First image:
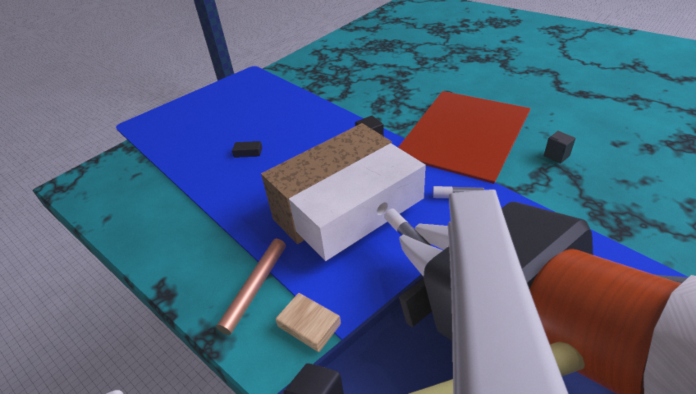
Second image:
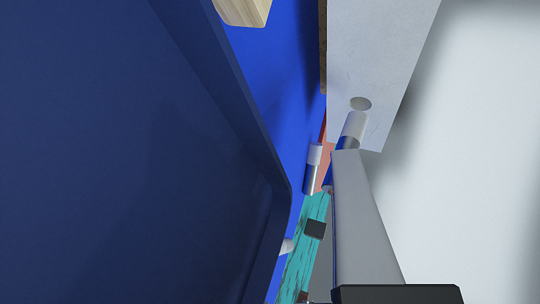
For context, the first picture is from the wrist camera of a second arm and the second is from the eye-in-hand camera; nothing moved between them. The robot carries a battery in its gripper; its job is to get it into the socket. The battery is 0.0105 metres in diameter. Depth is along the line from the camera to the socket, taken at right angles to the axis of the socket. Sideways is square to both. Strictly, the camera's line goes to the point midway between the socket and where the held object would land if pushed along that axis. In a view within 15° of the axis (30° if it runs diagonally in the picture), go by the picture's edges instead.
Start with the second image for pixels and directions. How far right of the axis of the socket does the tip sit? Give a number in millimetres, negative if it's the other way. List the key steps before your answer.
Tip at (358, 116), socket at (359, 104)
Gap along the axis ≈ 8.3 mm
Pushed straight in, it lands at (361, 104)
Its miss has a component of 1.3 px right
Scale that way ≈ 1.99 px/mm
Offset = 1.3 / 1.99 = 0.7 mm
=> 0.7
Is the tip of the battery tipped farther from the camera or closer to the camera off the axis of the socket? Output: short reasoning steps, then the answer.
Tip at (358, 116)
30 mm back along its center line: (341, 165)
If it were straight, that would be at (345, 168)
The difference has a component of 2.3 px closer to the camera
At about 0.9 px/mm, that's 2.3 / 0.9 = 2.6 mm
Its tail end leans asin(2.6 / 30) = 5° that way, so its tip points farther from the camera
=> farther
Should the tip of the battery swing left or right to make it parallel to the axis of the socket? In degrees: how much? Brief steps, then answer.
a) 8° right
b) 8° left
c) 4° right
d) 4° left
Tip at (358, 116)
30 mm back along its center line: (341, 165)
If it were straight, that would be at (345, 168)
The difference has a component of 4.4 px left
At about 2.24 px/mm, that's 4.4 / 2.24 = 2.0 mm
Its tail end leans asin(2.0 / 30) = 4° that way, so its tip points right
=> d
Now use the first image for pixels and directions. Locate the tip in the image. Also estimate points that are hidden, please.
(389, 213)
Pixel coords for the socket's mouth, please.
(382, 208)
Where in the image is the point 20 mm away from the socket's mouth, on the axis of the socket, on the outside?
(399, 222)
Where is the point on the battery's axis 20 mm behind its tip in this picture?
(405, 229)
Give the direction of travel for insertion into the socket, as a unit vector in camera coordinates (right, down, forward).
[-0.61, -0.49, 0.62]
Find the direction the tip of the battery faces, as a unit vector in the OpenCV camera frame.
[-0.55, -0.58, 0.61]
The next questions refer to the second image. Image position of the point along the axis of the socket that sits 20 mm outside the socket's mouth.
(351, 135)
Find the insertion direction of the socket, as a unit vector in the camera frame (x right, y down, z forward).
[0.33, -0.86, 0.39]
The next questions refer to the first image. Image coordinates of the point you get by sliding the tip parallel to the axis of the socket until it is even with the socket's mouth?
(382, 208)
